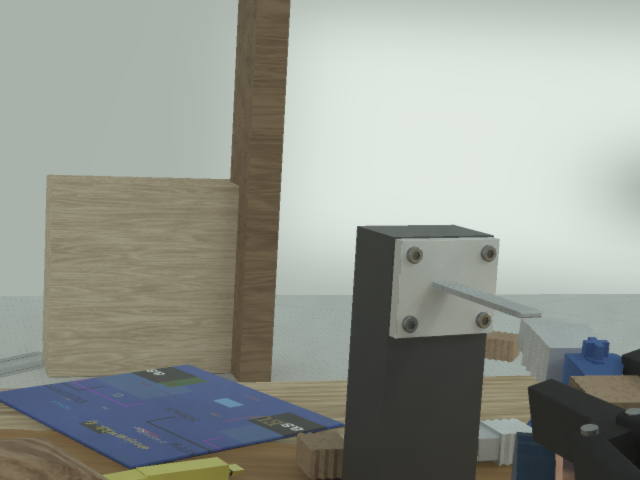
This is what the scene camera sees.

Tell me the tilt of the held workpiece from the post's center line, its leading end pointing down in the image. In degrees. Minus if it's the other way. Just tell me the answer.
-13
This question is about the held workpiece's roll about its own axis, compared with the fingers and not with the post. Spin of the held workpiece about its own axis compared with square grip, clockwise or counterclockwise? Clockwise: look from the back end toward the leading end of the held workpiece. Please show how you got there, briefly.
Across its leading end, its midline runs from (542, 348) to (546, 318)
Square in the fingers, that would run from (545, 348) to (543, 318)
So it's rolled about 10° clockwise
=> clockwise
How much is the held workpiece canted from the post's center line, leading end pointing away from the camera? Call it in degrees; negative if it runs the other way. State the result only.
12
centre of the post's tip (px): (531, 315)
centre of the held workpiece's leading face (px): (544, 333)
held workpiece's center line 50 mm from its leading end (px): (601, 393)
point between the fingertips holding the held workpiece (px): (589, 393)
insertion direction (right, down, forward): [-0.45, -0.15, 0.88]
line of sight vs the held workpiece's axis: 30°
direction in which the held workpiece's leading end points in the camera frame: [-0.18, -0.30, 0.94]
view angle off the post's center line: 39°
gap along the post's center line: 8.0 mm
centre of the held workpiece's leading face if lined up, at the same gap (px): (545, 319)
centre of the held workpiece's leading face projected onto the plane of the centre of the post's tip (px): (530, 328)
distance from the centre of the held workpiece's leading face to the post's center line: 4.7 mm
